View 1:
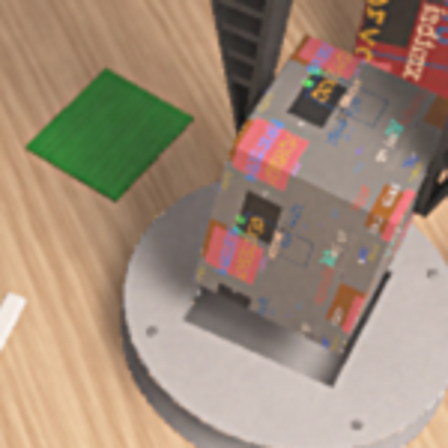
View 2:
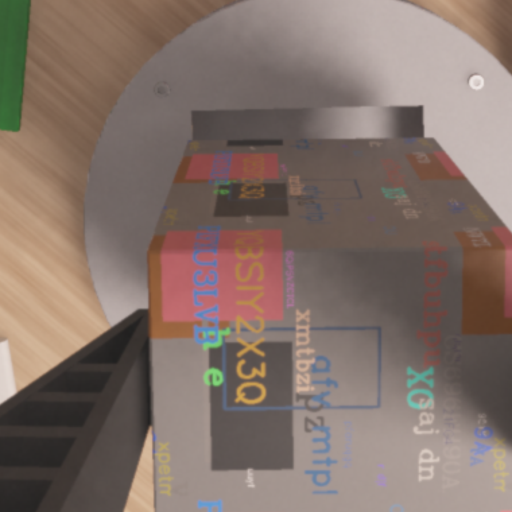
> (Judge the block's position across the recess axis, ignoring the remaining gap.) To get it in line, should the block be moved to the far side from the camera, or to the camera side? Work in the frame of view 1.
To the far side from the camera, 1.6 mm.

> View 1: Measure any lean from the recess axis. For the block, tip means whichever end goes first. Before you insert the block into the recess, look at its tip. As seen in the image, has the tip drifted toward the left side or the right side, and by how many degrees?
The left side, 3 degrees
